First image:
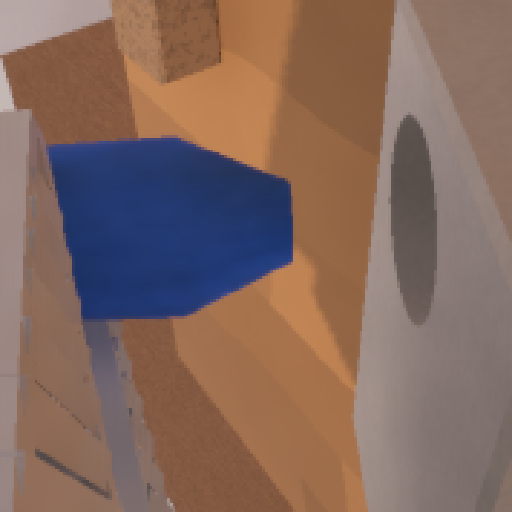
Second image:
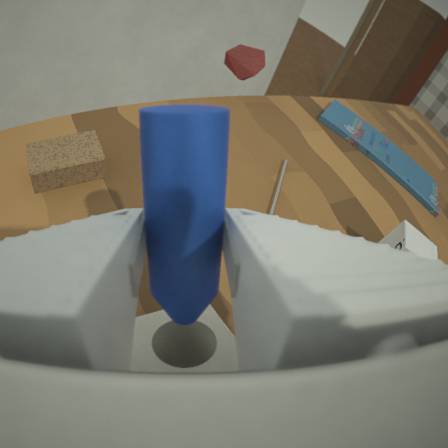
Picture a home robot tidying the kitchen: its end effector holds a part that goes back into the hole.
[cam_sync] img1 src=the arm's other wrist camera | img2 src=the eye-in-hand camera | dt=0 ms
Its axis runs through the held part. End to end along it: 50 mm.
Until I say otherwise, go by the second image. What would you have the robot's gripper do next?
It's lined up and straight, so slide it straight in.
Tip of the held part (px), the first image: (290, 221)
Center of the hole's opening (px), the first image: (410, 220)
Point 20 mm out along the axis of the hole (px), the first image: (182, 230)
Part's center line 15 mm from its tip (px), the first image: (125, 229)
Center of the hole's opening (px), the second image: (184, 341)
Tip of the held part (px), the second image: (184, 315)
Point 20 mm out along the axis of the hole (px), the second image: (185, 287)
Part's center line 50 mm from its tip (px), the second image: (184, 110)
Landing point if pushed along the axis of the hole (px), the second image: (184, 340)
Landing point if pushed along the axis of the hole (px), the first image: (410, 216)
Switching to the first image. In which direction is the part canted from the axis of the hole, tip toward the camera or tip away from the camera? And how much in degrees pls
Toward, 0.4°
